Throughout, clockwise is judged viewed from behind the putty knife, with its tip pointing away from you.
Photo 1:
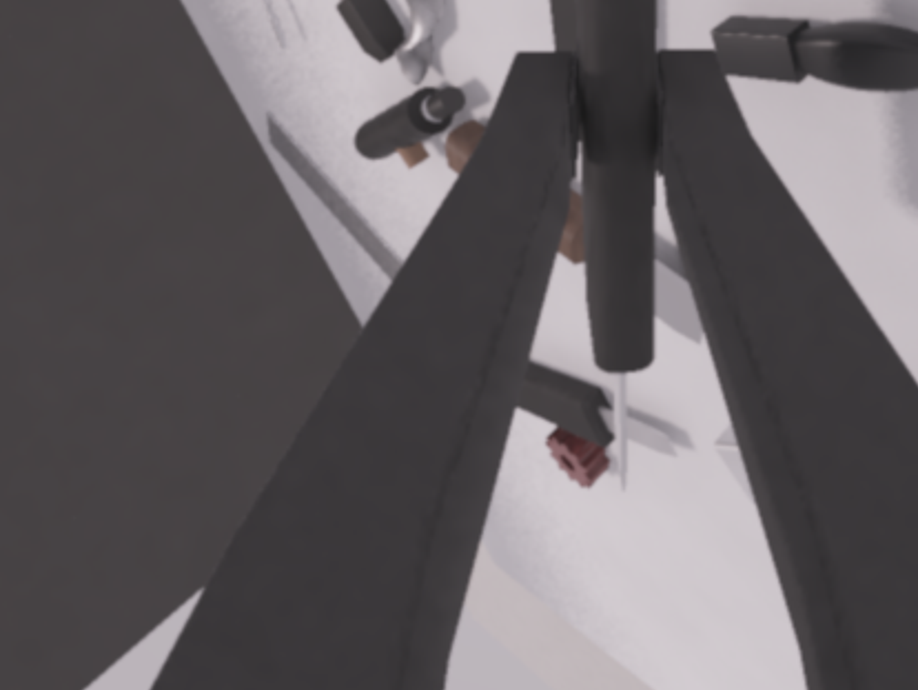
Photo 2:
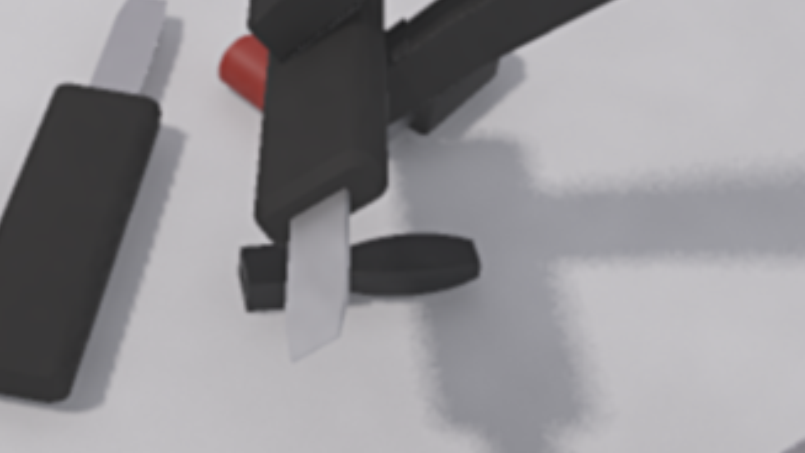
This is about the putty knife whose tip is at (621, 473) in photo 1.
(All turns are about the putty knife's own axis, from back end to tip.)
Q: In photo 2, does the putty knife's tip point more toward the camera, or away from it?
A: Toward

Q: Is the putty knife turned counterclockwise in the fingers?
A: Yes
